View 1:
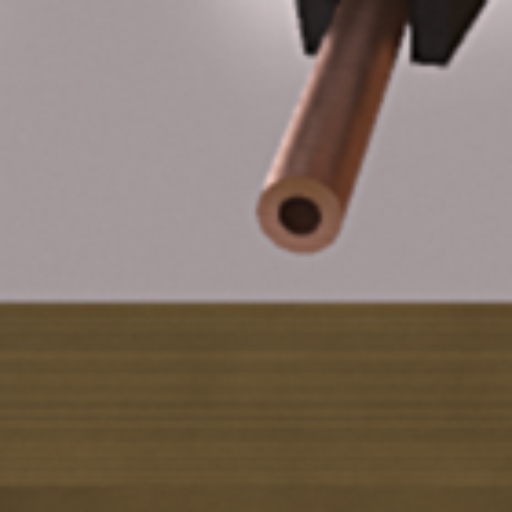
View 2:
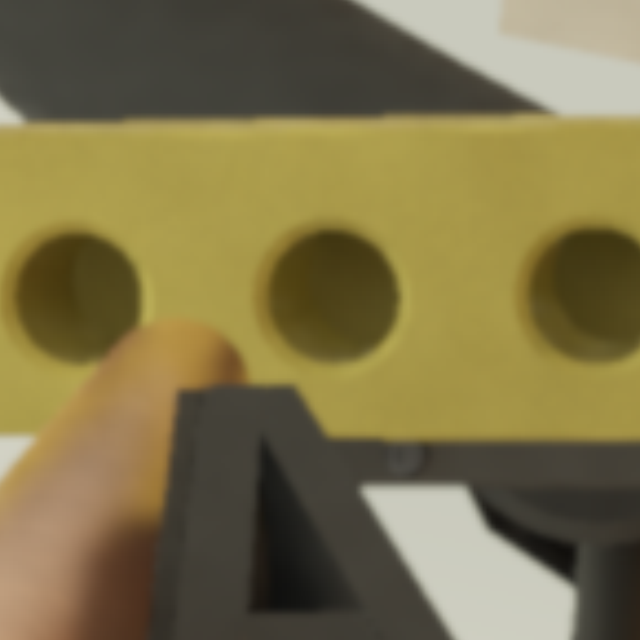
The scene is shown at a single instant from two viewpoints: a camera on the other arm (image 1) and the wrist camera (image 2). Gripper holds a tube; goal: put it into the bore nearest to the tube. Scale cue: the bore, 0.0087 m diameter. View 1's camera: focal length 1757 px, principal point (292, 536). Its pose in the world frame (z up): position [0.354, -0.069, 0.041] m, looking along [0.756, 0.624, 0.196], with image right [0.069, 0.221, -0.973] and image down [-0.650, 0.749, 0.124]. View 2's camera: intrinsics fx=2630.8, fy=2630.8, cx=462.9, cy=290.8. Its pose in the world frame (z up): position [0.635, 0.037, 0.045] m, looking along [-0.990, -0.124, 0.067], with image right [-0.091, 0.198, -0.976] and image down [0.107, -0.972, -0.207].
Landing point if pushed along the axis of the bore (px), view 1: (300, 361)
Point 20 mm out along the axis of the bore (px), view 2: (255, 332)
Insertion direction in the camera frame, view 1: [0.00, 0.64, -0.77]
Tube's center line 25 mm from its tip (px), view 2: (130, 468)

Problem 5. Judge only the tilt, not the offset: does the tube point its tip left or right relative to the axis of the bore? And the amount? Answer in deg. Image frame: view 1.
Left, 11°

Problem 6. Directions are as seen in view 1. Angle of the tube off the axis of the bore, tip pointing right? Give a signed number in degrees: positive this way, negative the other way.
-11
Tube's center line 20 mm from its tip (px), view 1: (335, 117)
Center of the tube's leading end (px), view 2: (176, 392)
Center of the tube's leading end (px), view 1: (299, 215)
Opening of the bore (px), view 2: (331, 298)
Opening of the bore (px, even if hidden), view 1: (342, 389)
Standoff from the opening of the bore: 24.0 mm
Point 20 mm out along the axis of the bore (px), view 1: (337, 264)

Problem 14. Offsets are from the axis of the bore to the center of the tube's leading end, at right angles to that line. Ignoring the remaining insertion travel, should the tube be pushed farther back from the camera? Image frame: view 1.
Yes.

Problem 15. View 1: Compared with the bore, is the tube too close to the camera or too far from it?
Too close
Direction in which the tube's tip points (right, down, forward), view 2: [-0.03, -0.10, 0.99]
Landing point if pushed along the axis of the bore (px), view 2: (277, 343)

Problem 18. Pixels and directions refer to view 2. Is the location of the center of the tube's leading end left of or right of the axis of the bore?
Left

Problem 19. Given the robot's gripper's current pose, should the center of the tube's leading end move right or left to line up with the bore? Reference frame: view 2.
Right
